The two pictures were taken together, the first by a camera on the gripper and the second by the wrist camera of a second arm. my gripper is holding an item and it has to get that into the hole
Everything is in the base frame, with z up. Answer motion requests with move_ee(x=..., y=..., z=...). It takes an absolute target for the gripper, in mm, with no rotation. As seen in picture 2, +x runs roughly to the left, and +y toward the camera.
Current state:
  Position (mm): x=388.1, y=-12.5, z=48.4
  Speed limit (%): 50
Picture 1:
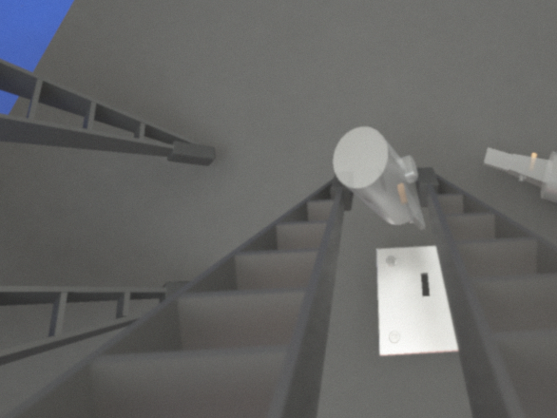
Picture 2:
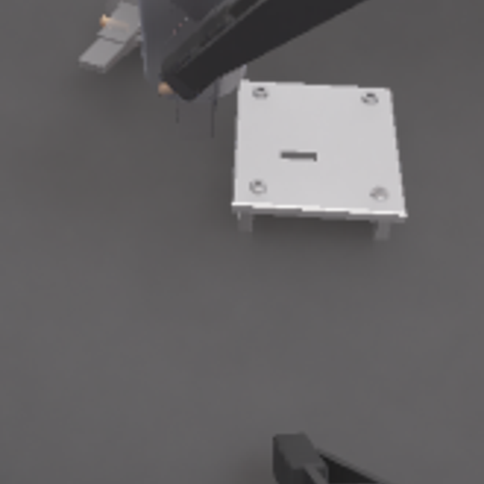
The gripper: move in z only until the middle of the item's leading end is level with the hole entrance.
move_ee(x=388.1, y=-12.5, z=44.9)
